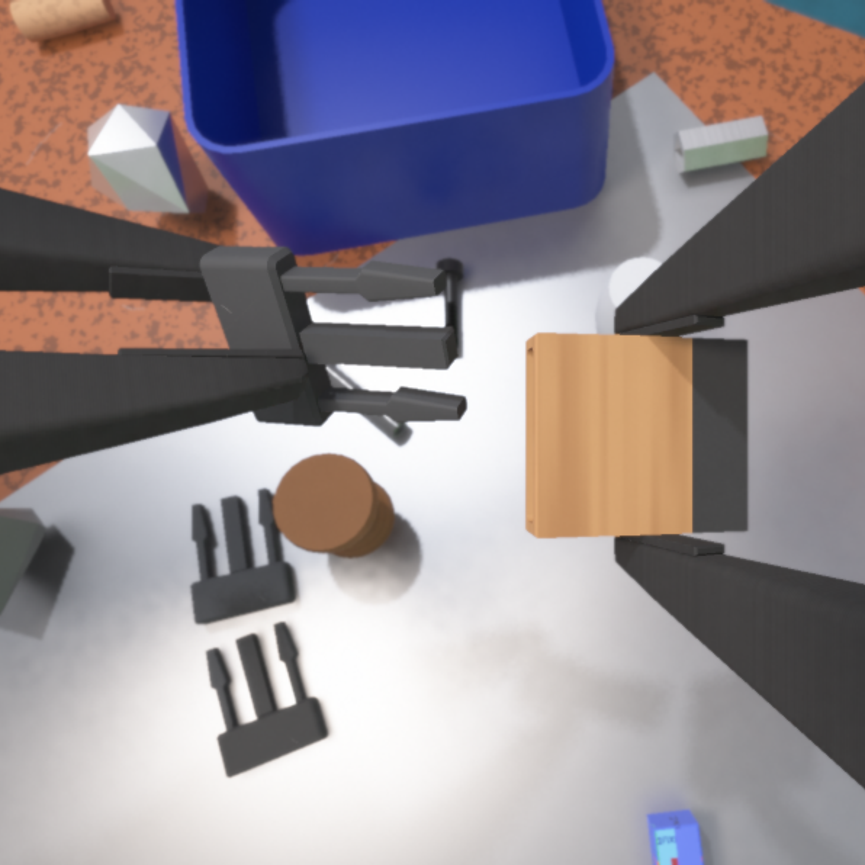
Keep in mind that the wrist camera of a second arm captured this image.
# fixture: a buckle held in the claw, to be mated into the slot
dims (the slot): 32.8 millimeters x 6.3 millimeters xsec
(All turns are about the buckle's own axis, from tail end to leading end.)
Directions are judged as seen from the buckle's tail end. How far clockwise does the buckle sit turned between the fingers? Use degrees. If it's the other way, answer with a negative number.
-30

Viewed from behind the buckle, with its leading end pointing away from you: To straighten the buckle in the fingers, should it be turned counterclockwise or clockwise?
Clockwise

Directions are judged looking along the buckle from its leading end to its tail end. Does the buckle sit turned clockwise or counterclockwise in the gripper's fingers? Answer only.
Clockwise

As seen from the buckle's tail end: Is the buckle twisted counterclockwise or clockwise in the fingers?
Counterclockwise
